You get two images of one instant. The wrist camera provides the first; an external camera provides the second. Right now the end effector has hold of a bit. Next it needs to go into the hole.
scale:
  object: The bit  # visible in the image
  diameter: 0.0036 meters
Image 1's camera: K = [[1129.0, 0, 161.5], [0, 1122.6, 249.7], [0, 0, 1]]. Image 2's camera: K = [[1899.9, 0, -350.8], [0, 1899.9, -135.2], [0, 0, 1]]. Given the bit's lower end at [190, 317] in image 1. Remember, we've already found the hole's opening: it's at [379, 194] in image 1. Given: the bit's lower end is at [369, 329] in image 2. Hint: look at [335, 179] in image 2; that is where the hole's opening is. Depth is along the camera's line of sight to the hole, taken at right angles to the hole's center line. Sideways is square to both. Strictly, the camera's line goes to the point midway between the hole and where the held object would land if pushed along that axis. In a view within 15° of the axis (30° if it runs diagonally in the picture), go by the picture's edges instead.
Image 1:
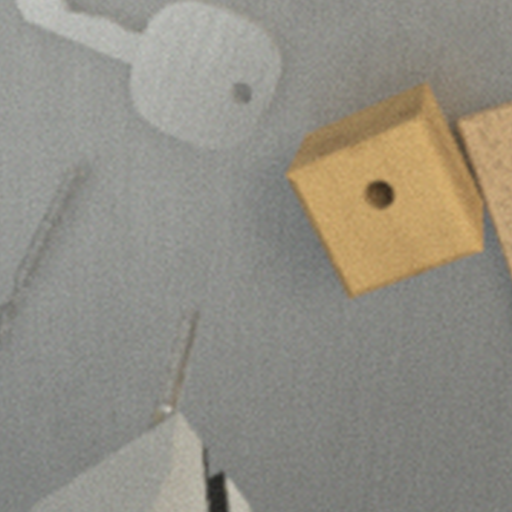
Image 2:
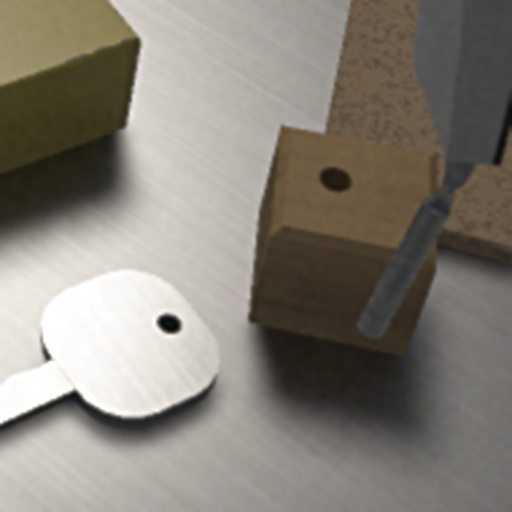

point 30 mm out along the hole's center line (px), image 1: [359, 270]
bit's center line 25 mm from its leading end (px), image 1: [166, 406]
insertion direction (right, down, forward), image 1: [0.26, -0.38, 0.89]
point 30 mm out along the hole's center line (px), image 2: [374, 48]
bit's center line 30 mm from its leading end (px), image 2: [444, 191]
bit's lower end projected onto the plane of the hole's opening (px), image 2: [356, 369]
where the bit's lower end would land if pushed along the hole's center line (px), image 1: [204, 292]
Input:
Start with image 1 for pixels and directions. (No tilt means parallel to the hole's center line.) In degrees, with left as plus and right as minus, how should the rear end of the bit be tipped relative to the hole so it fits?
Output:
+6.7°
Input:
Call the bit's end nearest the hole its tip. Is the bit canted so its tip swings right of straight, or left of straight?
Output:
Left
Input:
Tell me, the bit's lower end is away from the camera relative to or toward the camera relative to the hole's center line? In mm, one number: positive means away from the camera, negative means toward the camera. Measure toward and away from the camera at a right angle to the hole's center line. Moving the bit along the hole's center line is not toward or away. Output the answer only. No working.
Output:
28.1
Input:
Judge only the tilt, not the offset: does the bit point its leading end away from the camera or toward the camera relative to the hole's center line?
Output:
toward
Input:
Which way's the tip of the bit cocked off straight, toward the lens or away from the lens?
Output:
Toward
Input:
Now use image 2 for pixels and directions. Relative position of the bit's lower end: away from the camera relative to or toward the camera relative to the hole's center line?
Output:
toward
